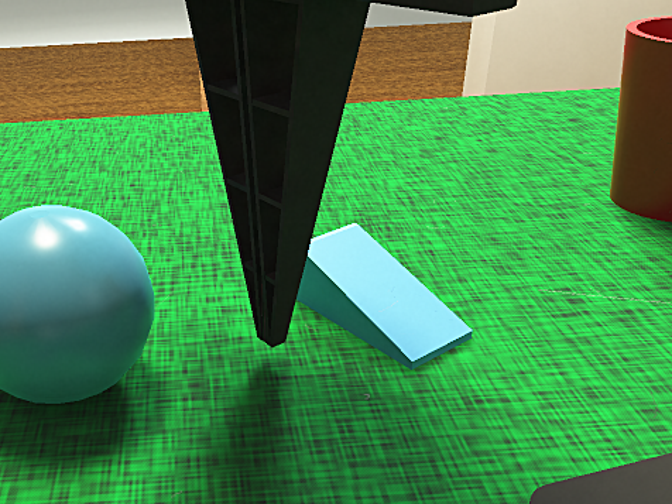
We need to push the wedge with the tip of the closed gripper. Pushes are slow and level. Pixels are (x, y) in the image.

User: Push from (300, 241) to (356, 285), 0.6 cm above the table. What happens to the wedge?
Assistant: It slides along with almost no turn.
